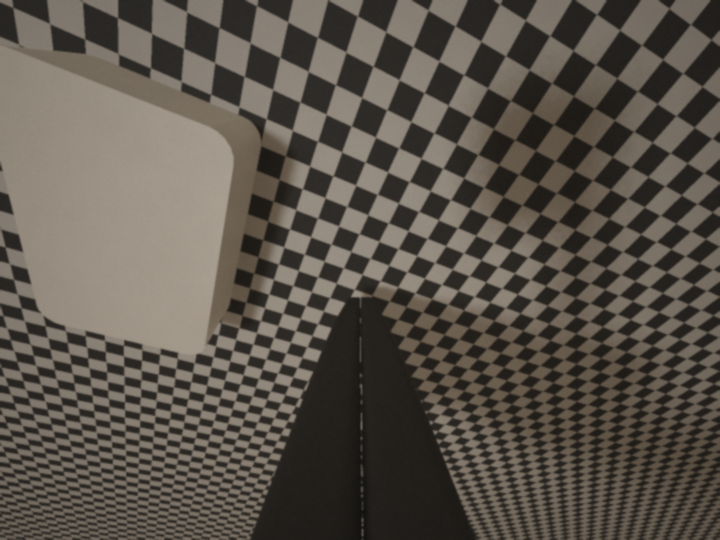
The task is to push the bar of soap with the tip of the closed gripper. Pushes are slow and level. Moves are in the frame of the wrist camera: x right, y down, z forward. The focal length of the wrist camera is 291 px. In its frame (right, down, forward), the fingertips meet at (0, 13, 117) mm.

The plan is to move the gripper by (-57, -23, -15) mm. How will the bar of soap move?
It slides along with almost no turn.

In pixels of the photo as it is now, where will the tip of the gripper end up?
(198, 242)

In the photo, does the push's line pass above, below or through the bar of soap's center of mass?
Through it
